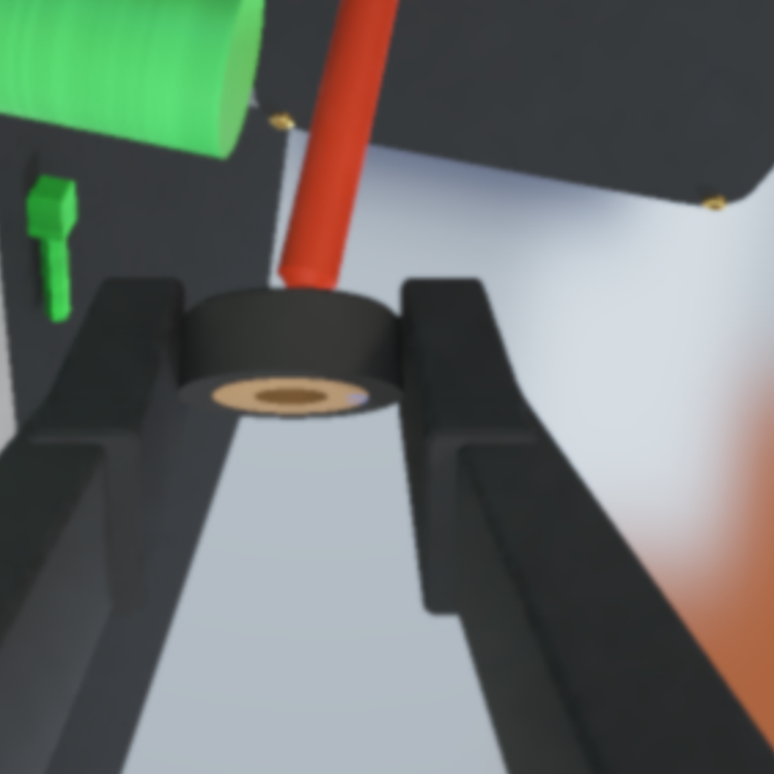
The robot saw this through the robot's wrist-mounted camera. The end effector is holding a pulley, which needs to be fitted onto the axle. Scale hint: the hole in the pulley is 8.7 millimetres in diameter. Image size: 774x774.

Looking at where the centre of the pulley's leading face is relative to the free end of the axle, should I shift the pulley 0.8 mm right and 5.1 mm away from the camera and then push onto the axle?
No. Swing the pulley's tail end 11.9° left, pivoting on its leading end. Then make that move, and guide it straight on.
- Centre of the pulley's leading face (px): (291, 317)
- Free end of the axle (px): (304, 289)
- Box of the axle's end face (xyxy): [285, 281, 324, 296]
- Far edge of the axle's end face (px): (303, 294)
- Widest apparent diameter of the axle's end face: 40 px
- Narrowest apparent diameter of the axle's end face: 12 px
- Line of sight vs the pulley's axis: 74.2°
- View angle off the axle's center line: 73.5°
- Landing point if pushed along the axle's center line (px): (301, 275)
